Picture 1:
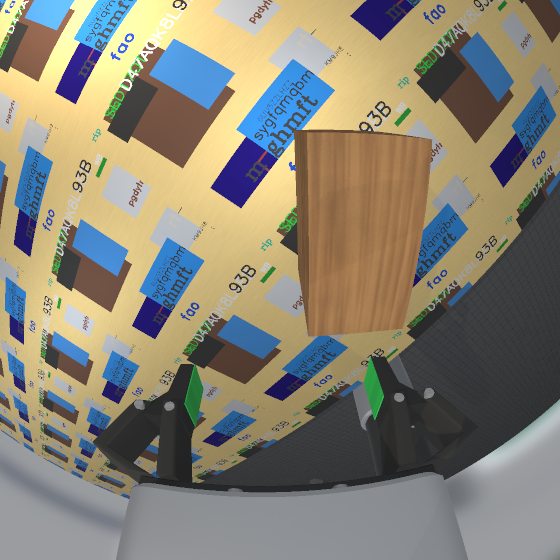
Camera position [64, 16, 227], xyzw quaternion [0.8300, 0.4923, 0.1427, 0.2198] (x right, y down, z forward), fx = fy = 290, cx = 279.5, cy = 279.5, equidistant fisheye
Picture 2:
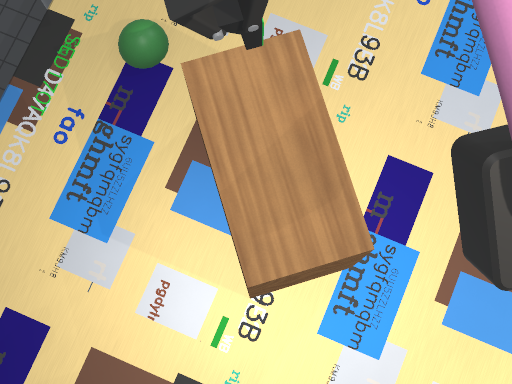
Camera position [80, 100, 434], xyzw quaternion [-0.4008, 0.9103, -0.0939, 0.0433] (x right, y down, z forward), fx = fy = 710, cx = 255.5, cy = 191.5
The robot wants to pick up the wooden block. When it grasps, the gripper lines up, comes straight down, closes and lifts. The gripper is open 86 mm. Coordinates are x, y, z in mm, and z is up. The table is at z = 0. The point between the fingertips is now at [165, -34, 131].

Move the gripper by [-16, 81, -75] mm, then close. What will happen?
A finger hits the wooden block on the way in.
